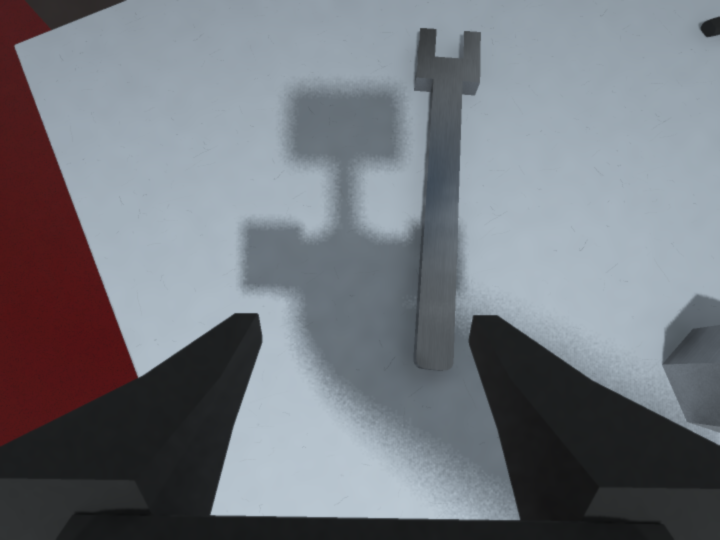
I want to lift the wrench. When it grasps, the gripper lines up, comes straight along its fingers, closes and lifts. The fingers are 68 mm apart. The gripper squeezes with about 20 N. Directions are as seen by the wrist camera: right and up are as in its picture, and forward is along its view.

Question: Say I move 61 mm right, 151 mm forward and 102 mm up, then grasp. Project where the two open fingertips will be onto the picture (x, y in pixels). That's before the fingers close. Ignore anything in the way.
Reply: (397, 159) and (488, 159)

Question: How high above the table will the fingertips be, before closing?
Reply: 11 mm

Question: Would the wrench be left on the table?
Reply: No.

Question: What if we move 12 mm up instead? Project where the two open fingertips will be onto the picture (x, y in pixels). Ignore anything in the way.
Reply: (260, 288) and (470, 290)
